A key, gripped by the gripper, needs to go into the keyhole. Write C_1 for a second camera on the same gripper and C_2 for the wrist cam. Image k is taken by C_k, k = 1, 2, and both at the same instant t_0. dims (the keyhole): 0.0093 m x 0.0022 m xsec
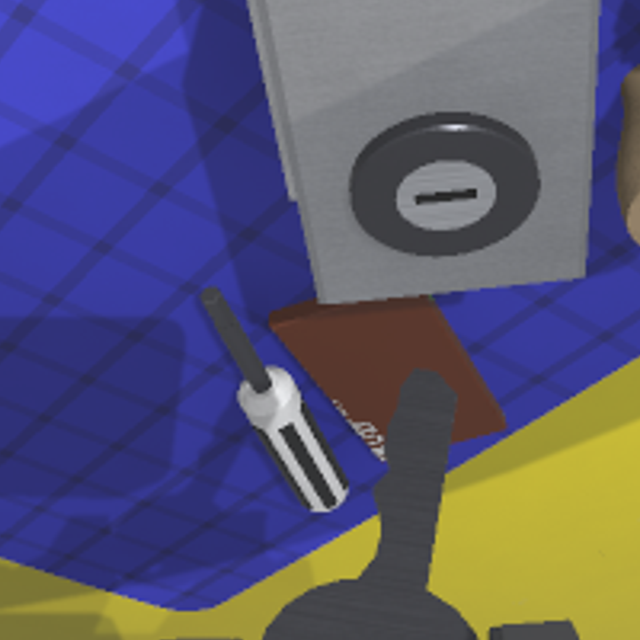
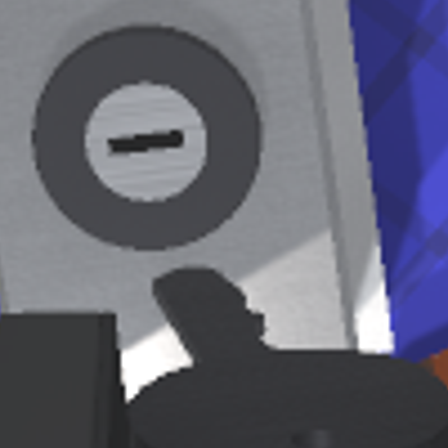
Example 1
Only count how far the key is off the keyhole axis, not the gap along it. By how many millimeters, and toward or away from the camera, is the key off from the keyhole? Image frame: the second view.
4 mm away from the camera.

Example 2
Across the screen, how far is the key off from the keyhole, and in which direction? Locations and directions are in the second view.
7 mm to the right

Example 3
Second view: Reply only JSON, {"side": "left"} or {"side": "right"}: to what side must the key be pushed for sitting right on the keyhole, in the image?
{"side": "left"}

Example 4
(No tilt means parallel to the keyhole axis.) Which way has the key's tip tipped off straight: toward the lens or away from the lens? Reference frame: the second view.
Away from the lens, by 4.4°.

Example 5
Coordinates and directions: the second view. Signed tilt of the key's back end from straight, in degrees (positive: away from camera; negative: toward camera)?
-4.4°

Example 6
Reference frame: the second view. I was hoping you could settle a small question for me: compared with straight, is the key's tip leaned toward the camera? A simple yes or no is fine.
No

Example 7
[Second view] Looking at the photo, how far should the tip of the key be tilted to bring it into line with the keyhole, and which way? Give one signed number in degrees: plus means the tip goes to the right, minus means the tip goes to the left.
12.2°

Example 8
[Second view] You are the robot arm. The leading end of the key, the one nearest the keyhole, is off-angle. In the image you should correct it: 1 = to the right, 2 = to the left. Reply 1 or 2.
1
